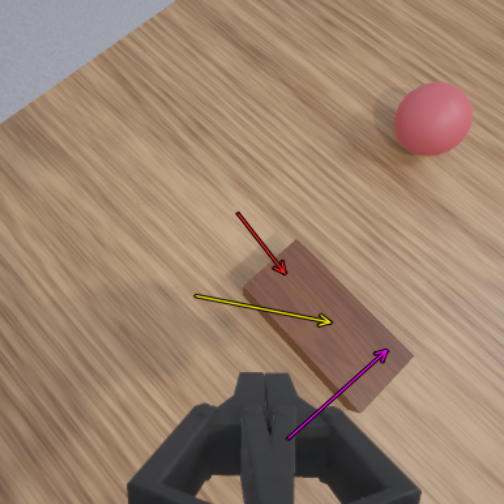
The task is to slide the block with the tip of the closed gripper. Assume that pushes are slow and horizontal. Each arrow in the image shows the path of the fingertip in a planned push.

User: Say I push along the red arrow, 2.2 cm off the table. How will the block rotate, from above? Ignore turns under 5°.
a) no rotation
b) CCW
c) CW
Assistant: a
